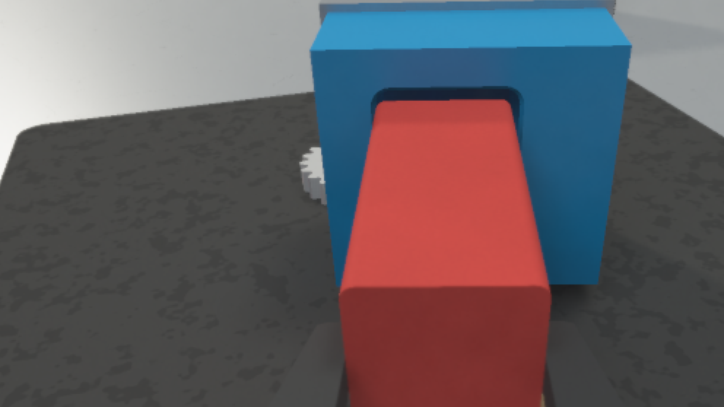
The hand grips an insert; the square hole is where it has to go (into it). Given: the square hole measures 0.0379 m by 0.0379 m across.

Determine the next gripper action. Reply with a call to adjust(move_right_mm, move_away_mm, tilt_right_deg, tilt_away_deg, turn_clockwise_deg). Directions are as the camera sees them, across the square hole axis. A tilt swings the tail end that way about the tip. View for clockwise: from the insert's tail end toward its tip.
adjust(1.1, 0.1, 0, 0, 0)
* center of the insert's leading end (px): (443, 164)
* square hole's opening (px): (447, 160)
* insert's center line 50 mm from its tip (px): (444, 262)
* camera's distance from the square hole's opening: 20.5 cm
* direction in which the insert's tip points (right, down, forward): [0.01, -0.60, 0.80]
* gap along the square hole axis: 3 mm
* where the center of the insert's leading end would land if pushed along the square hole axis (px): (443, 159)
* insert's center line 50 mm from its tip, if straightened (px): (444, 262)
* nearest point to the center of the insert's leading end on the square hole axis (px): (447, 164)
